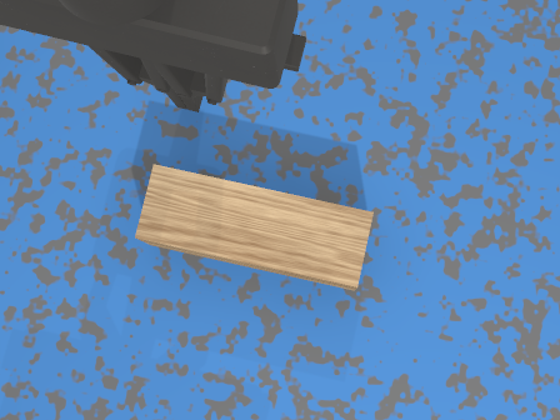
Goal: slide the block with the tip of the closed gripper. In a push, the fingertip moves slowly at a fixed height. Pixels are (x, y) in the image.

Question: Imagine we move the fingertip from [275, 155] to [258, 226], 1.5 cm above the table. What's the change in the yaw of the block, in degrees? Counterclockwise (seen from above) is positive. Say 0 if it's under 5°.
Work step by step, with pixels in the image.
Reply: In the image, it goes mostly down.
The center of mass is at [257, 229].
The push's line passes through the center of mass.
Pushing down, through the center of mass, slides it with almost no turn.
Answer: 0
